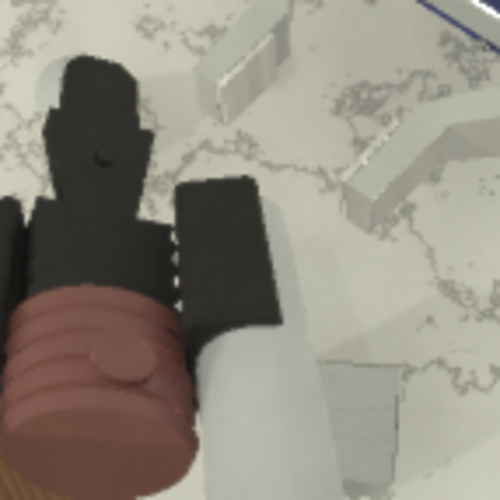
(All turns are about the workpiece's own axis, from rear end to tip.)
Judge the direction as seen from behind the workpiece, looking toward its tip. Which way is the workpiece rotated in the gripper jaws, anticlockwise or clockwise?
clockwise
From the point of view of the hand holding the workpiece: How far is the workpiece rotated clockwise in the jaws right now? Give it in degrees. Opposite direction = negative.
23.1
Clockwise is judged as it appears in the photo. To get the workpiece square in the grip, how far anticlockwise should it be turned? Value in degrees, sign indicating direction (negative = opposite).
23.1
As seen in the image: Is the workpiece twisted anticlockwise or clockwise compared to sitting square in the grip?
clockwise
